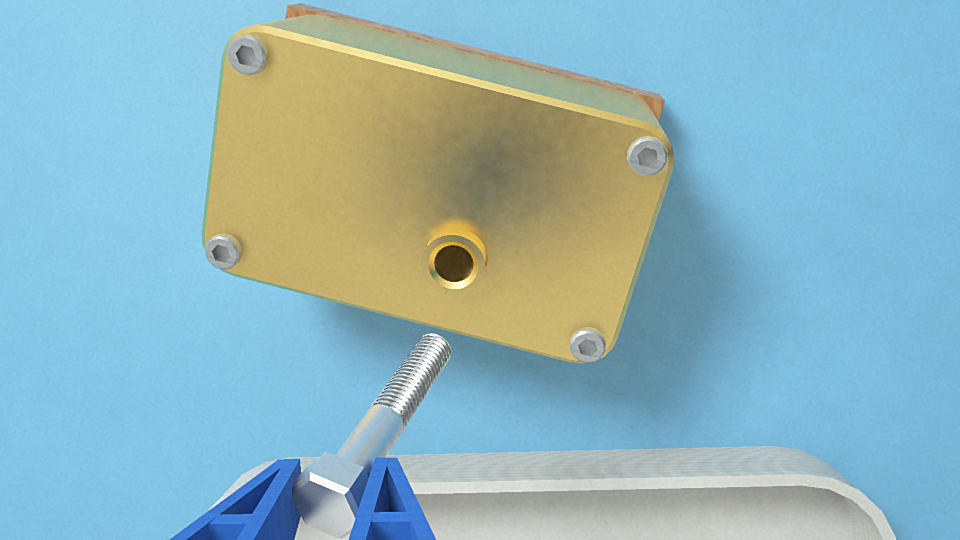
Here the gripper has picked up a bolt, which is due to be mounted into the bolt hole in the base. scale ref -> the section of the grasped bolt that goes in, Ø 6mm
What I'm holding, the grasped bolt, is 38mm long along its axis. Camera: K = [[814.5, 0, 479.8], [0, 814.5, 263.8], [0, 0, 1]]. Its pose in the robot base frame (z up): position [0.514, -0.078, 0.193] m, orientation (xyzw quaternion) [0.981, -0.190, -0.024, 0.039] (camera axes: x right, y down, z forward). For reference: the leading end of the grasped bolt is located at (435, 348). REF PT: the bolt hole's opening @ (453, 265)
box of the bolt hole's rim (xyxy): [433, 246, 472, 284]
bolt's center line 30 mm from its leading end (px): (351, 469)
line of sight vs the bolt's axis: 40.5°
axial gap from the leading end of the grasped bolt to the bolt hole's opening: 21.9 mm
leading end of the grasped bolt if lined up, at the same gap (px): (435, 312)
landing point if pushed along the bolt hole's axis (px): (452, 297)
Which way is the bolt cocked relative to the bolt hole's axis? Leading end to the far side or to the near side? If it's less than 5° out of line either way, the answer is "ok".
near side
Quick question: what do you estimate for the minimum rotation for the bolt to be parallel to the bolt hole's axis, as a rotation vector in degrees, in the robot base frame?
[-2, 15, 3]
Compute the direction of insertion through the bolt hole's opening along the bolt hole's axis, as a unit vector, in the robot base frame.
[0.16, 0.22, -0.96]
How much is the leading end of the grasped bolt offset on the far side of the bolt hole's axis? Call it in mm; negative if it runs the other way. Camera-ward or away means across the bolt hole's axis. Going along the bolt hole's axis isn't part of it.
6.1
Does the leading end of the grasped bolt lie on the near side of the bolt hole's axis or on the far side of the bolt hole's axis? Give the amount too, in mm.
far side, 6.1 mm
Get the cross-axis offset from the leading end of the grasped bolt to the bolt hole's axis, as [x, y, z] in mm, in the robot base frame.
[2.5, 5.6, 1.7]
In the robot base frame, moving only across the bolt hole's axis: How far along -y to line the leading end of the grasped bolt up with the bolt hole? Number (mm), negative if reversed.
-5.6
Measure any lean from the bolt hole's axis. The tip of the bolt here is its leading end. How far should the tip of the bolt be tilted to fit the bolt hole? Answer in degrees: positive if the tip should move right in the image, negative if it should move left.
-10.1°
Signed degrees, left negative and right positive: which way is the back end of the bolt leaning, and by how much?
-10.1°
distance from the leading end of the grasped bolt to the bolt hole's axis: 6.4 mm
